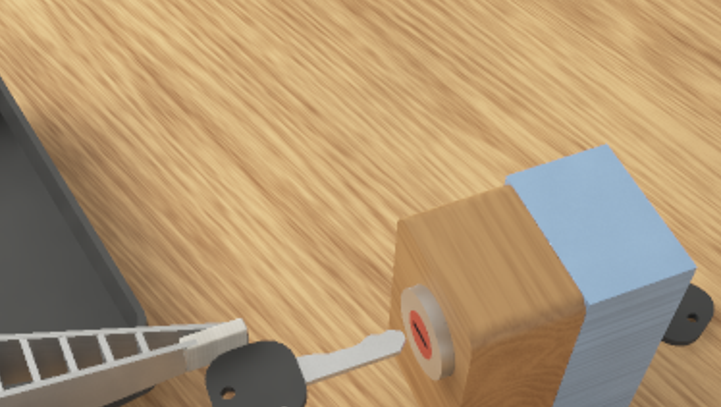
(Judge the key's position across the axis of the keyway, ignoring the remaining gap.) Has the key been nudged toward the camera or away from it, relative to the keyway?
Toward it
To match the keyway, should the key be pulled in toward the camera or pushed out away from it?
Pushed out
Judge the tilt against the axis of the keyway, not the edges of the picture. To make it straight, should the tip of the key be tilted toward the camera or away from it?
The tip should be tilted 4.2° away from the camera.
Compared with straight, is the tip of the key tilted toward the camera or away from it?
The tip is tilted 4.2° toward the camera.
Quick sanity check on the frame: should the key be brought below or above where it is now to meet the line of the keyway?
Below
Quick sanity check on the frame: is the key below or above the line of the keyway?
Above
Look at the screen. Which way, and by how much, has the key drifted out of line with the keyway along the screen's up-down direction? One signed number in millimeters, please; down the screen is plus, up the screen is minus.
-1 mm
